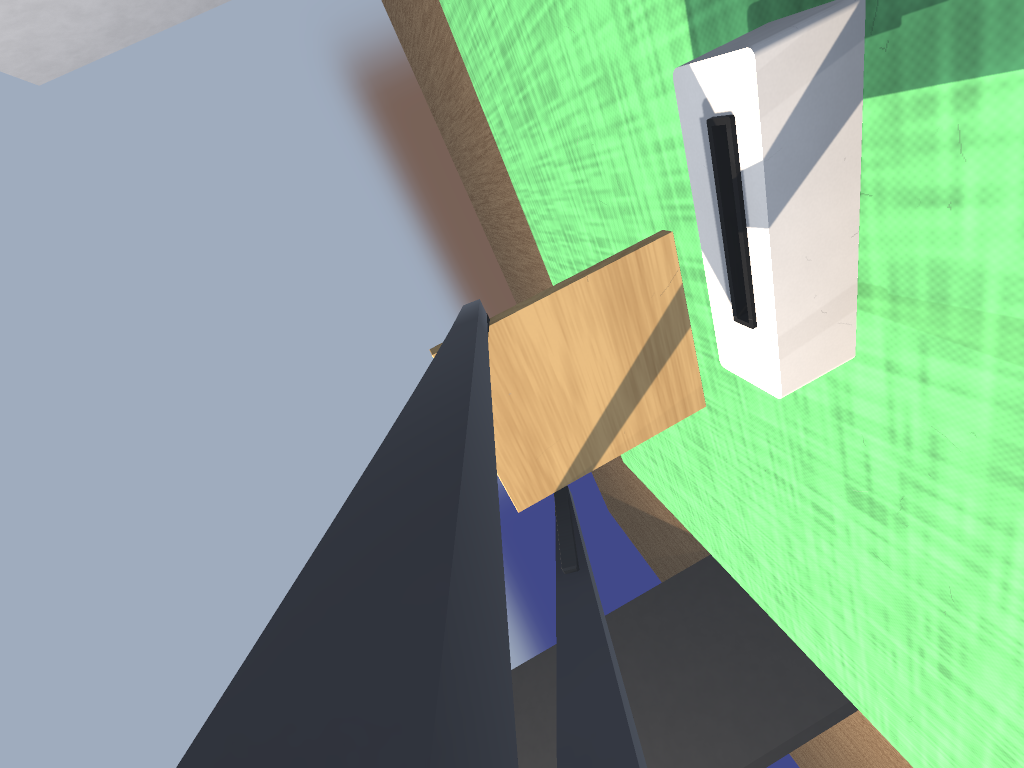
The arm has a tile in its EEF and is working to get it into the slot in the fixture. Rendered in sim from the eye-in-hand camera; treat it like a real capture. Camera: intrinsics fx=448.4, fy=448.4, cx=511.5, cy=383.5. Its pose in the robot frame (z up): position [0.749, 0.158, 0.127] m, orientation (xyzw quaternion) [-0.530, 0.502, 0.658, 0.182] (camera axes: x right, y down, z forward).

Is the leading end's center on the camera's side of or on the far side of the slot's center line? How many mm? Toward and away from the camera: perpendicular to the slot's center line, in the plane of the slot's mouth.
Far side, 2 mm
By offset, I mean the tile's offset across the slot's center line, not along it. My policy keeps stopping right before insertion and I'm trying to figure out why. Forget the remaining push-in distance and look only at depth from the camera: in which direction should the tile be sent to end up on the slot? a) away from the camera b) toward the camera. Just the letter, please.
b
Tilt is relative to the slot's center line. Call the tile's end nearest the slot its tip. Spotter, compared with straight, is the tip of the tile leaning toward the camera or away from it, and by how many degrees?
Away from the camera, 2°
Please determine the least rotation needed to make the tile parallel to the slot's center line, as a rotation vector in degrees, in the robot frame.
[-2, -1, 0]
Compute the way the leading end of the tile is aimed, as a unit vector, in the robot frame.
[-0.02, 0.03, -1.00]
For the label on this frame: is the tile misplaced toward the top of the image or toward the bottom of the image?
Bottom
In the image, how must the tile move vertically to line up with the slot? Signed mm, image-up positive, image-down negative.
+19 mm
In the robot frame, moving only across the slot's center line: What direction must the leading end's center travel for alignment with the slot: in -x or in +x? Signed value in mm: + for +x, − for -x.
17
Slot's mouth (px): (732, 234)
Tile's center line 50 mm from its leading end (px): (549, 400)
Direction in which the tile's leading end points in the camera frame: [0.88, -0.47, 0.10]
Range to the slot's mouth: 16.5 cm
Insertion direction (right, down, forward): [0.88, -0.47, 0.07]
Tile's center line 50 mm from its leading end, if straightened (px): (548, 400)
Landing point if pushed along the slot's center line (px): (757, 288)
